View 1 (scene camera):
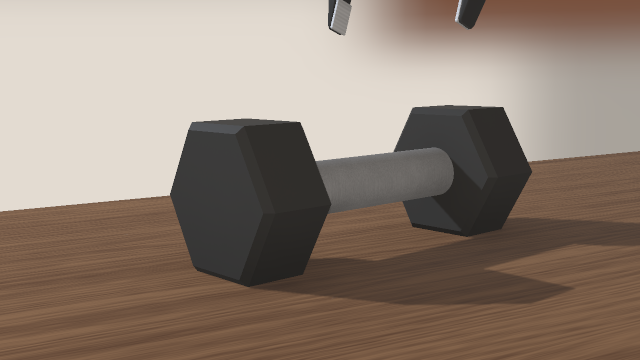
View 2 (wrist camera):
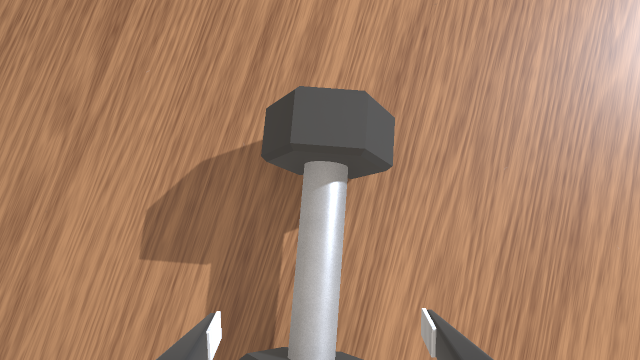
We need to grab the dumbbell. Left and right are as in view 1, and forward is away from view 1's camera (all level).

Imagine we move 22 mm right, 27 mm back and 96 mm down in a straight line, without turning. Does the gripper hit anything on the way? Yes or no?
Yes
